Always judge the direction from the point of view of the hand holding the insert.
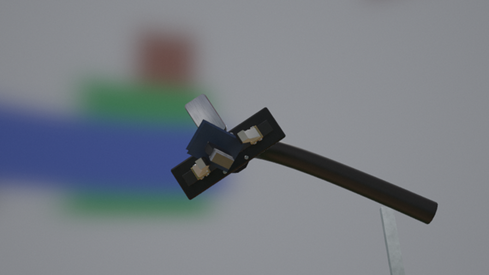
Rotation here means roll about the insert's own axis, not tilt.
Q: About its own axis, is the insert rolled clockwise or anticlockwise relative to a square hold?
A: clockwise

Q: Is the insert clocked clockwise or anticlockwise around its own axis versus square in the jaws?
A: clockwise
